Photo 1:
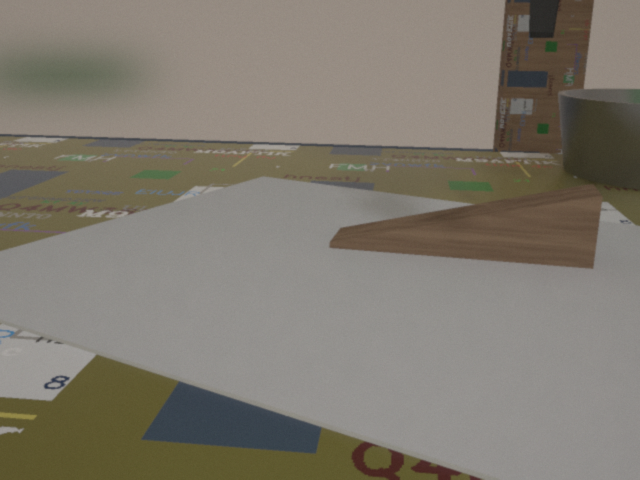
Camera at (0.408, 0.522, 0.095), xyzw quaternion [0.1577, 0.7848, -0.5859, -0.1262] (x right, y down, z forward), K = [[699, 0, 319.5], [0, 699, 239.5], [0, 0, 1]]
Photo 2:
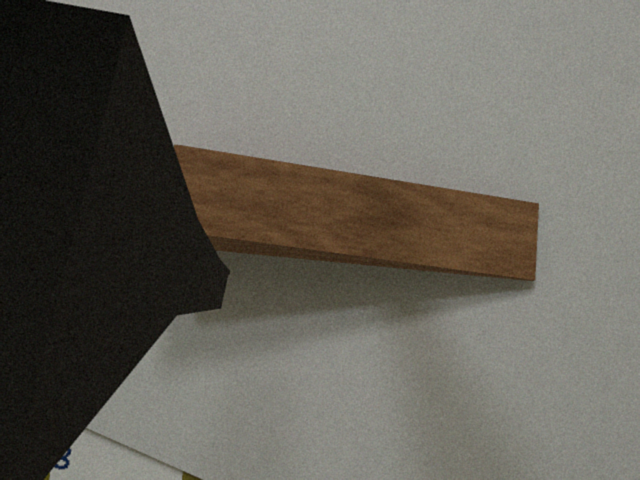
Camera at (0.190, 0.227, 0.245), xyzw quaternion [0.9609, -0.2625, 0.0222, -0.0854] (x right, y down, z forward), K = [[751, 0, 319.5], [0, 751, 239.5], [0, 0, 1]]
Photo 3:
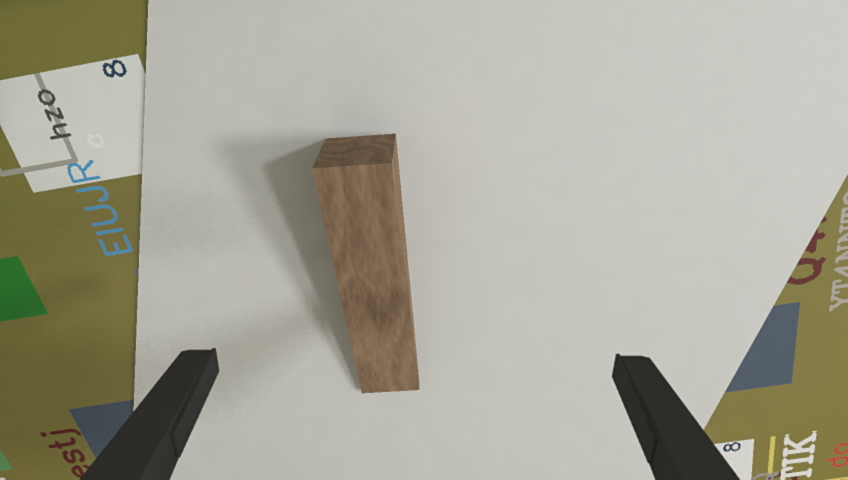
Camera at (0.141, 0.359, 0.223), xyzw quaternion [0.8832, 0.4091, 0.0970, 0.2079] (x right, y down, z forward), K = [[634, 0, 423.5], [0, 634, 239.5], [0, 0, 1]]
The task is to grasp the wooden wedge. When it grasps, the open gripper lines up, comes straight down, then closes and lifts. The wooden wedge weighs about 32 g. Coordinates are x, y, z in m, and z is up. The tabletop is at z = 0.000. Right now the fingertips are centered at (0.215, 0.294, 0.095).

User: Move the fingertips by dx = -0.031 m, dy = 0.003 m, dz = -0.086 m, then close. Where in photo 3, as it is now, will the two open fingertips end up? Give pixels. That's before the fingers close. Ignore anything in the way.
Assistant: (228, 151) and (508, 155)

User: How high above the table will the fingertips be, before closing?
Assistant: 0.009 m

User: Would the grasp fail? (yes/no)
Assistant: no
